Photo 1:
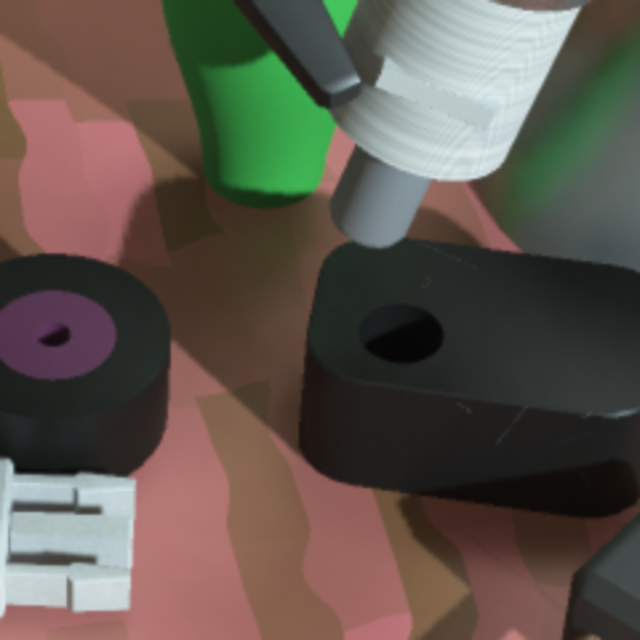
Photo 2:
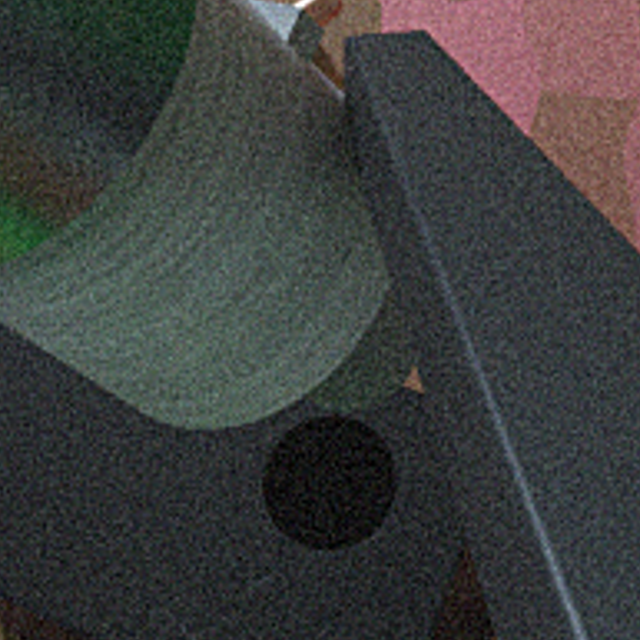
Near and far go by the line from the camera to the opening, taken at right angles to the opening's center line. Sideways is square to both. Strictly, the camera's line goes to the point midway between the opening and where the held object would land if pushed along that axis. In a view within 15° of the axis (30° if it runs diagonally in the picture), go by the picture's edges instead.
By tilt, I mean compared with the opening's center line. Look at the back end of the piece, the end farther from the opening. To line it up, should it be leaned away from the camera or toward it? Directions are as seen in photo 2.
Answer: Toward it
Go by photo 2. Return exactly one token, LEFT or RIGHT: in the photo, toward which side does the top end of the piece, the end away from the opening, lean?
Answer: LEFT
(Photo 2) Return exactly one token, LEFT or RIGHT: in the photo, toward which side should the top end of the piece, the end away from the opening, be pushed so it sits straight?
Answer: RIGHT
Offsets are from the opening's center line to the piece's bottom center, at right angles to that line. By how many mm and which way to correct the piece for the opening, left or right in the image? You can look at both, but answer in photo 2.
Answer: 8.1 mm left
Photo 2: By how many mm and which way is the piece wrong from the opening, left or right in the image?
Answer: 8.1 mm right
